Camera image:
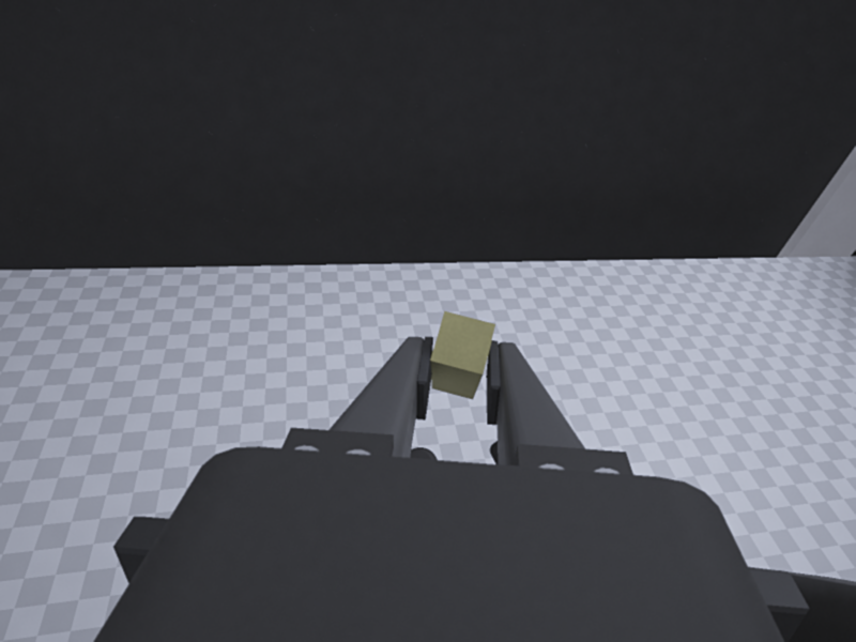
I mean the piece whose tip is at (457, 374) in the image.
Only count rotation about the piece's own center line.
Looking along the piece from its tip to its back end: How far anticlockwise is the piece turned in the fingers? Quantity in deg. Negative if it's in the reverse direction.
11

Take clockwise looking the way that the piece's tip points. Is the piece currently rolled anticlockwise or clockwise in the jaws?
Clockwise

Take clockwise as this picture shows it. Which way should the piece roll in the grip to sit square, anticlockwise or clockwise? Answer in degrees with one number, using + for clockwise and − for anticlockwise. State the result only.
-11
